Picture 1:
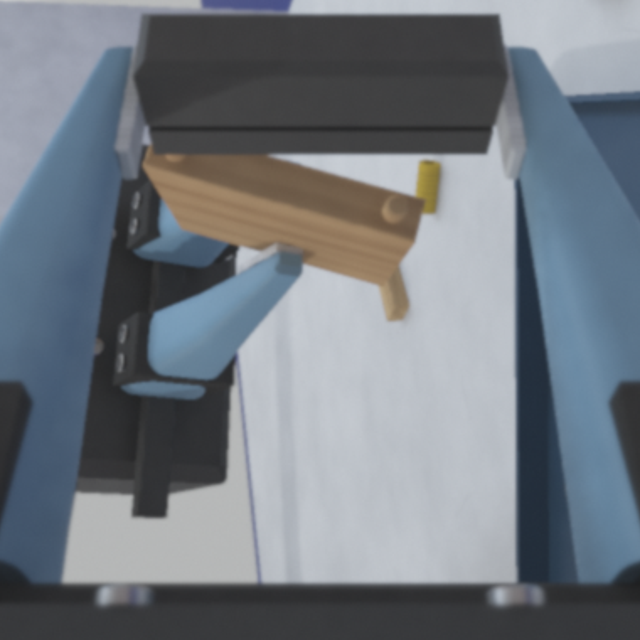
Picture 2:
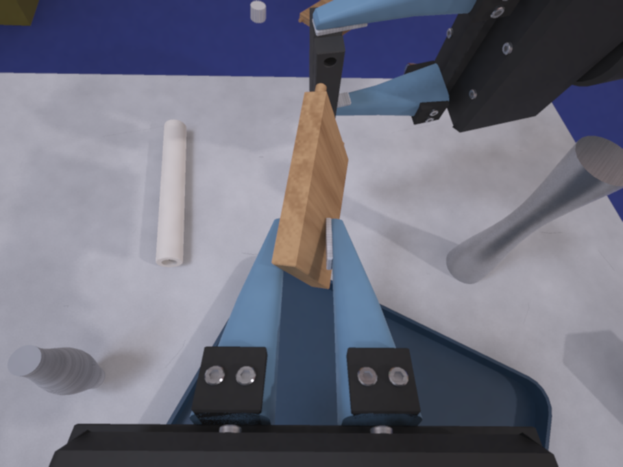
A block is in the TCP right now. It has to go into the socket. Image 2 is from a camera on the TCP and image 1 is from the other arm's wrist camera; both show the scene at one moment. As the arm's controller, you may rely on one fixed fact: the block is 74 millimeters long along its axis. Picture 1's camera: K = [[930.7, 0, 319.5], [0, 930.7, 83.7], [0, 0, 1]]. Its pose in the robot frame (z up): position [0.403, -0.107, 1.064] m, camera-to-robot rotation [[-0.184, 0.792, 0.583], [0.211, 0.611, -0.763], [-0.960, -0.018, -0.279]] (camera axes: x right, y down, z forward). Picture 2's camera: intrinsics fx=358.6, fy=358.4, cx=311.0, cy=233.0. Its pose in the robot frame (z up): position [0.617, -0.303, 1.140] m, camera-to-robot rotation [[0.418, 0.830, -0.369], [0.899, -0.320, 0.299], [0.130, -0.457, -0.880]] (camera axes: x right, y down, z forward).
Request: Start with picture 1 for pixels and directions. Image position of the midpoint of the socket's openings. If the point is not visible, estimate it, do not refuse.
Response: [320, 125]

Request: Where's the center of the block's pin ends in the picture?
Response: [283, 174]

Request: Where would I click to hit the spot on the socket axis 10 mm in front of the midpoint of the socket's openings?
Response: [320, 156]

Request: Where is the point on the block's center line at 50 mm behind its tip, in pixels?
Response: [285, 224]

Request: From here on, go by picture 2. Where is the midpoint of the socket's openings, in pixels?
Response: [327, 93]

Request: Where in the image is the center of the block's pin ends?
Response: [332, 117]

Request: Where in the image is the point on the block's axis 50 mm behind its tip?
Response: [314, 222]

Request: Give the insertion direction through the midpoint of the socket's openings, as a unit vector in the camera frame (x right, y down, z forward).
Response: [-0.12, -0.97, 0.21]

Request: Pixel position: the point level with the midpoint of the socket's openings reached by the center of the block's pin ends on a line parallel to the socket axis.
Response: [327, 84]

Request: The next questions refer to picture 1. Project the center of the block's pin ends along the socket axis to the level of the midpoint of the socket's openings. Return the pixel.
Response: [280, 123]

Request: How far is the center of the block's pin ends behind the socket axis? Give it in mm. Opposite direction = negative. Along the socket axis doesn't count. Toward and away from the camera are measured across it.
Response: 0.7

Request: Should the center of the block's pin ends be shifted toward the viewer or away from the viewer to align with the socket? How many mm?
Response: Toward, 0.7 mm

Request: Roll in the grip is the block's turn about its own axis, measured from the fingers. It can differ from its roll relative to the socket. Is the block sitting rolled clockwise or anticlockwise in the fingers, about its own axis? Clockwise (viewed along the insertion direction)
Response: Anticlockwise

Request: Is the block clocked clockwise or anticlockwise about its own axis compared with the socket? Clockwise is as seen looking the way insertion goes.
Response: Anticlockwise

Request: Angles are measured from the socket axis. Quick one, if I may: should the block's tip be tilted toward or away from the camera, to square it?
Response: Away

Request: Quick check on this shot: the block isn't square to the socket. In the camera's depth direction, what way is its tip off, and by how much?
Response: Toward the camera, 16°

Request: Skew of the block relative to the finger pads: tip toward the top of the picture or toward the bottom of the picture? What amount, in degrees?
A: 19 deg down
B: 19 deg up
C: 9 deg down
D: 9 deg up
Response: C
